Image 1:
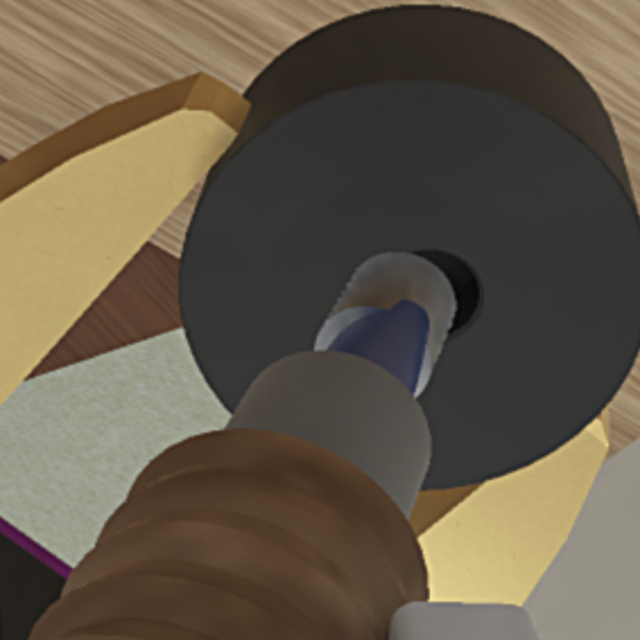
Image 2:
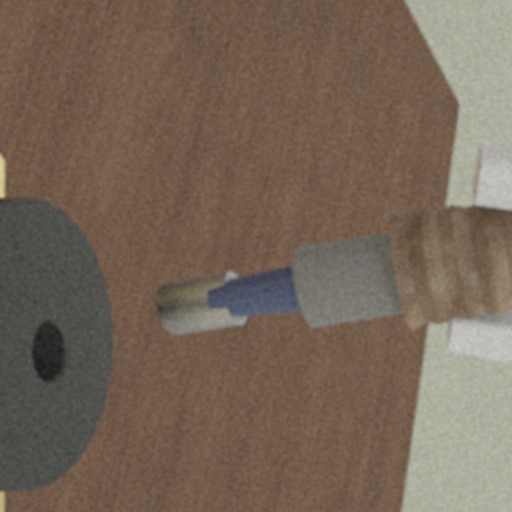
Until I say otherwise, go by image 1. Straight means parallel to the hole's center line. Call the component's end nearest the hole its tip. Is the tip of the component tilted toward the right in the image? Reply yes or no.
yes
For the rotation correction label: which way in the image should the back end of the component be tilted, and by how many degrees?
Right, 10°
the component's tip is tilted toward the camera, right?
no
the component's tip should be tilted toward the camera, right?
yes
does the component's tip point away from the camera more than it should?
yes
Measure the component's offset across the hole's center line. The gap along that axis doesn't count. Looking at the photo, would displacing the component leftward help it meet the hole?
No
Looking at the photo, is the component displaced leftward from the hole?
Yes
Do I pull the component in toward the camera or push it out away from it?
Push it out away from the camera, 9.3 mm.
